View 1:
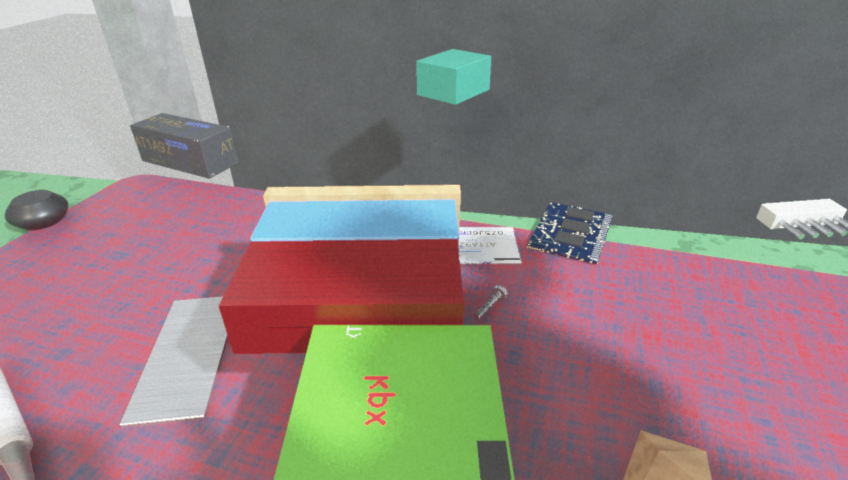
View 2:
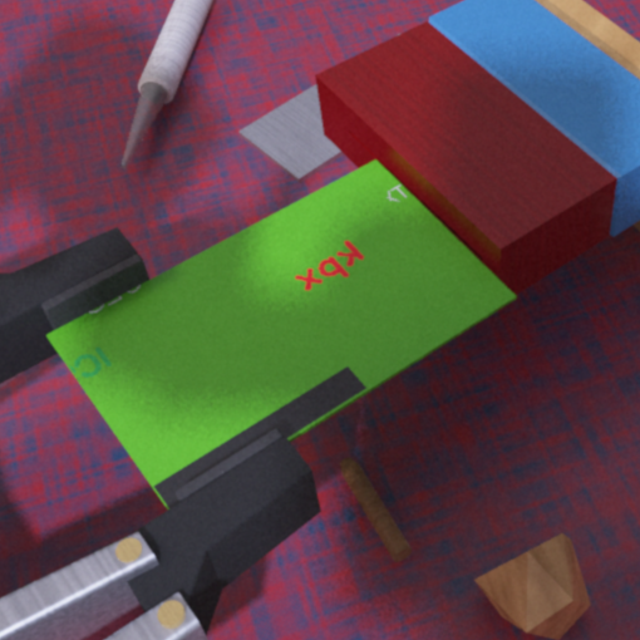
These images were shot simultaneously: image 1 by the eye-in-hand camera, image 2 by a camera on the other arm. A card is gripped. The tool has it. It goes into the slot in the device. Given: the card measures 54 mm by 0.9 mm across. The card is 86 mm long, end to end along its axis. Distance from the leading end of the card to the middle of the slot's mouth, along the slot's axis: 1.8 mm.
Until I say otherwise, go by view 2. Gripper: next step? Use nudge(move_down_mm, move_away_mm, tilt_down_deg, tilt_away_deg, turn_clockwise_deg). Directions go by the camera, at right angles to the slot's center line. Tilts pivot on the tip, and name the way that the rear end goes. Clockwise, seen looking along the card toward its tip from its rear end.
nudge(-10.4, 10.5, 0, 0, -1)
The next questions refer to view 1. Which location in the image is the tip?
(402, 326)
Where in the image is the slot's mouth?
(355, 327)
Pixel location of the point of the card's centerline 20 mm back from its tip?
(399, 376)
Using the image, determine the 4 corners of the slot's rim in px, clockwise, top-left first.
(271, 326), (439, 325), (439, 328), (272, 329)
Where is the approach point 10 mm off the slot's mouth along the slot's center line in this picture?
(351, 351)
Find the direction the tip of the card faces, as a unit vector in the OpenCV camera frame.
[0.00, -0.55, 0.83]
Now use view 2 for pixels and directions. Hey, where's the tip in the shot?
(443, 225)
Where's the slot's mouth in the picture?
(412, 192)
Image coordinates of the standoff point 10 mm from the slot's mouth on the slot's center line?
(378, 211)
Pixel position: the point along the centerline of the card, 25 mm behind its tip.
(355, 276)
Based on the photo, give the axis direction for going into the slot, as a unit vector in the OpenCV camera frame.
[0.77, -0.49, 0.41]
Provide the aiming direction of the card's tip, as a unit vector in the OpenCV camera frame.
[0.77, -0.49, 0.41]
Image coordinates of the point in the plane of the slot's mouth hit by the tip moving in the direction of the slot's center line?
(449, 222)
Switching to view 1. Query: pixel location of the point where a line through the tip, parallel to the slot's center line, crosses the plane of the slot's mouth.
(402, 322)
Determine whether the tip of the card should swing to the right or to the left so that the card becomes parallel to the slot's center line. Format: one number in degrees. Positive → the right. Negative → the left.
0
